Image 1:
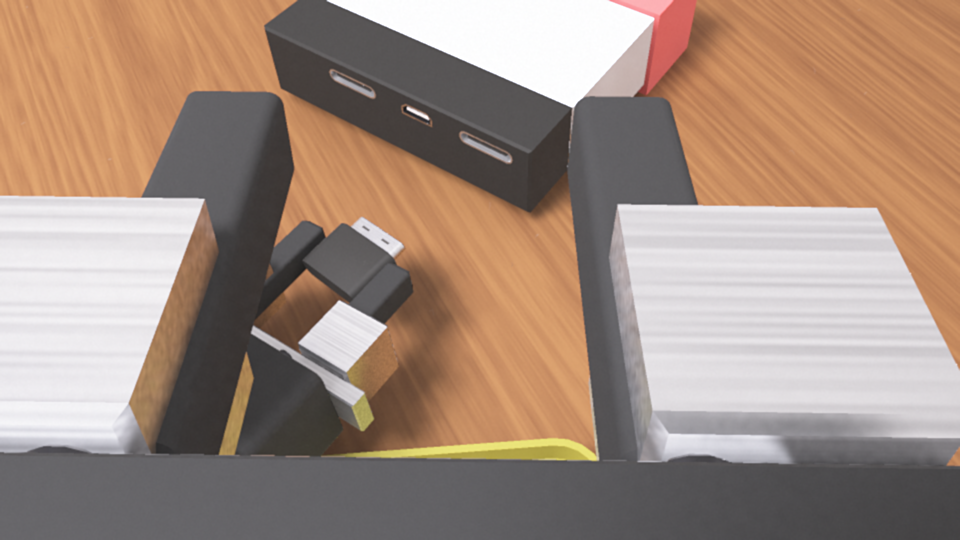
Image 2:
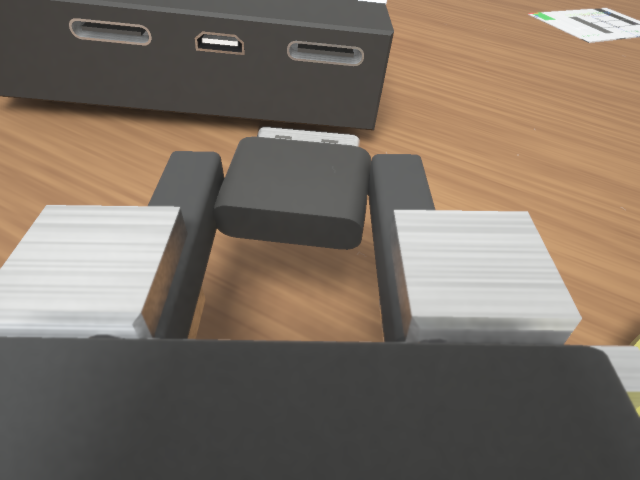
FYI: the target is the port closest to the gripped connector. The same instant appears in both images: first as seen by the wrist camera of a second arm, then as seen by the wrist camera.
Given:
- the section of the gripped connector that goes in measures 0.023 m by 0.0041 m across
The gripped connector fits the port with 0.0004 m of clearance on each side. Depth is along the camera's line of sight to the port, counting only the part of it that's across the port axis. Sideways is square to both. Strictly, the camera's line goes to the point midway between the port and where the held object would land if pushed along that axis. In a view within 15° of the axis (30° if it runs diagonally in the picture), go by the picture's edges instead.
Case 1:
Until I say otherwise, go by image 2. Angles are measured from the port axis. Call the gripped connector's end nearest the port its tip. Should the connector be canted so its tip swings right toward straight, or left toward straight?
Left
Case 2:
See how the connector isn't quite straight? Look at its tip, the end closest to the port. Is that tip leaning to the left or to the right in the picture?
Right
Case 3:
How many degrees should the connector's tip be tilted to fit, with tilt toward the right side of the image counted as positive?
-7.3°
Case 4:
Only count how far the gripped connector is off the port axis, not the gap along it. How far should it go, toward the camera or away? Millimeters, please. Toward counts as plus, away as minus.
-3.6 mm
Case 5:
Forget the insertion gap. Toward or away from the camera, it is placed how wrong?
Too much toward the camera
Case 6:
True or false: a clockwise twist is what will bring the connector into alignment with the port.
True
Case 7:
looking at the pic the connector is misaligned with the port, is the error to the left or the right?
to the left
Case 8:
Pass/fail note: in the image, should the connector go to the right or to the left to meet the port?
To the right
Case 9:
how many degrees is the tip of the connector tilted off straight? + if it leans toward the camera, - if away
+7.6°
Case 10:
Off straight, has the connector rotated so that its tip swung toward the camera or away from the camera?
Toward the camera
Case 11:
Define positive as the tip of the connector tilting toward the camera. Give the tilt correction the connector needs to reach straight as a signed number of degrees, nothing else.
-7.6
